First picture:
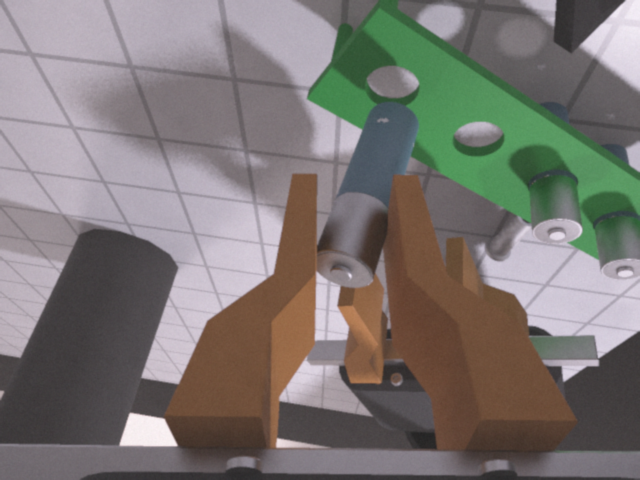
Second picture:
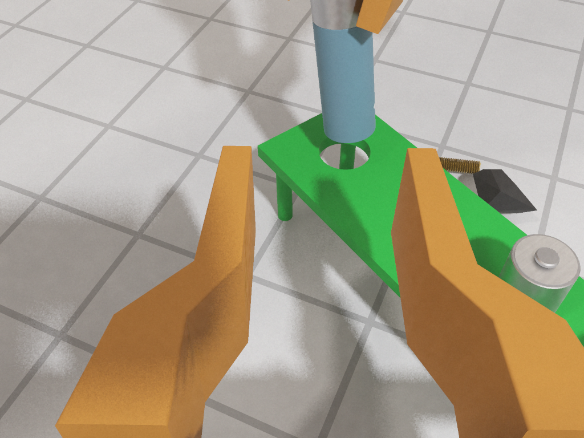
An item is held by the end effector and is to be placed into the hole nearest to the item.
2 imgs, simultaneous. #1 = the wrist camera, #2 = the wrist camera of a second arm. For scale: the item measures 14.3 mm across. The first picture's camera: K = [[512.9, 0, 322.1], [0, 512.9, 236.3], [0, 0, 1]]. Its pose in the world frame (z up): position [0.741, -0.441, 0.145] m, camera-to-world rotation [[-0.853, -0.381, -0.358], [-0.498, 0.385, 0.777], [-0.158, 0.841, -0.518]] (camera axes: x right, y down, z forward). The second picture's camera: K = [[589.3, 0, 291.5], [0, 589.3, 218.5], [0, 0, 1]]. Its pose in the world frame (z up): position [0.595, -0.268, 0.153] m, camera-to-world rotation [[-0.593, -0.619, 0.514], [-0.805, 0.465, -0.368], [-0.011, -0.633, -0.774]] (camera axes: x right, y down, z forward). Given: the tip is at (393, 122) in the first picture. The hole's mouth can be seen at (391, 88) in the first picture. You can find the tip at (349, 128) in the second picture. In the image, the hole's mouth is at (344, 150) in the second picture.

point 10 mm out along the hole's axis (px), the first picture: (388, 113)
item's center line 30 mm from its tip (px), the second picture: (342, 27)
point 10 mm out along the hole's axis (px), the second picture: (346, 125)
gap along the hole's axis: 11.0 mm
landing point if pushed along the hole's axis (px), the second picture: (347, 156)
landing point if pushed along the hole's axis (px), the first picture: (396, 94)
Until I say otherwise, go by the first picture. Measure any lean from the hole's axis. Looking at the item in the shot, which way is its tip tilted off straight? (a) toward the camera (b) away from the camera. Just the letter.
b
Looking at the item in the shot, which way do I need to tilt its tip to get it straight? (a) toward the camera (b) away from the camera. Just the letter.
a
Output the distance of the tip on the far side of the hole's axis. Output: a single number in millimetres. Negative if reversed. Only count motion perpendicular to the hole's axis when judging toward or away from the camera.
+2.1
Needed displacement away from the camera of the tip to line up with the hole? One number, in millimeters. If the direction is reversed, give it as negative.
-2.1
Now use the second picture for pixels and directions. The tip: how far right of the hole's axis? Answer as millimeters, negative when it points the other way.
+0.9
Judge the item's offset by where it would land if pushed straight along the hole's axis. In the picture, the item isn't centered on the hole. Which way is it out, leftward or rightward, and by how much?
Rightward, 0.9 mm
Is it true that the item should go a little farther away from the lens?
Yes
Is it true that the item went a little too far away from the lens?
No
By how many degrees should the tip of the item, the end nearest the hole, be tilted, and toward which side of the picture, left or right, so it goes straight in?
7° to the left
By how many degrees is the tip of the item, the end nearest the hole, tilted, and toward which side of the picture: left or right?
7° to the right
